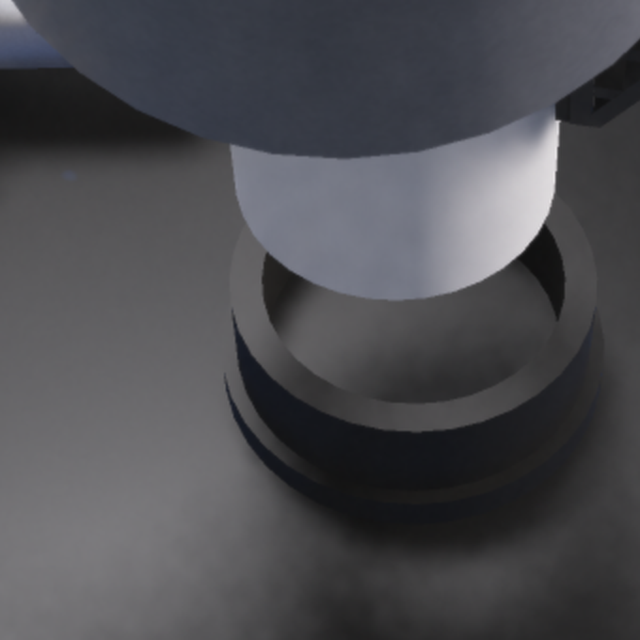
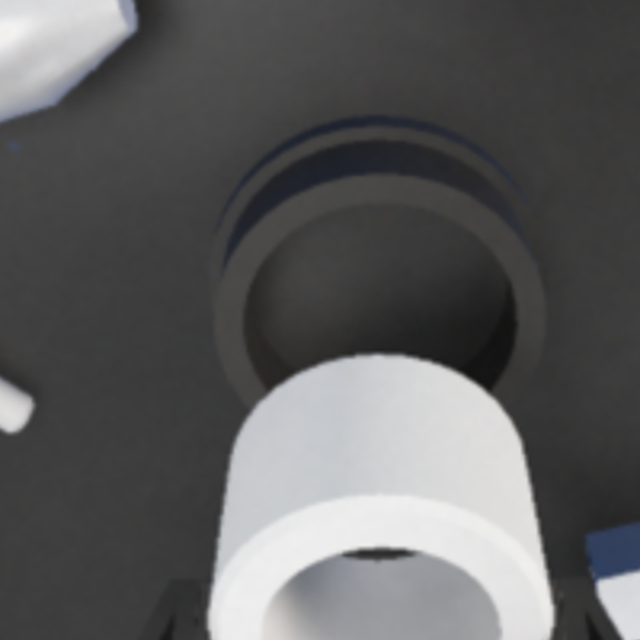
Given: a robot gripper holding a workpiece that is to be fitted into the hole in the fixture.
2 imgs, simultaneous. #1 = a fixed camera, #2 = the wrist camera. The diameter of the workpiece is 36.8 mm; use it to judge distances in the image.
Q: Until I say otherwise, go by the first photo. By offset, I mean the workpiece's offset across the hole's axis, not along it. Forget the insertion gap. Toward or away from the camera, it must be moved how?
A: Away from the camera

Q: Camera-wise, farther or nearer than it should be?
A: Nearer

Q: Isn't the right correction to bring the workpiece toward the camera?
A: No

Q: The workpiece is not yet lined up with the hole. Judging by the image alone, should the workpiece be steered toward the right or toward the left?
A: Toward the right
